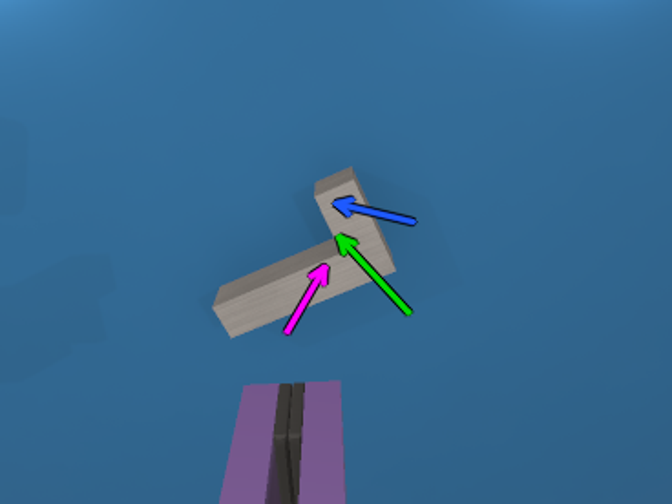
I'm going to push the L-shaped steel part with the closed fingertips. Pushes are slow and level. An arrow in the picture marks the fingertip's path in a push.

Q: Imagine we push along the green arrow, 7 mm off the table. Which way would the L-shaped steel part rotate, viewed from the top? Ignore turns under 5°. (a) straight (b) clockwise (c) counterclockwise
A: c
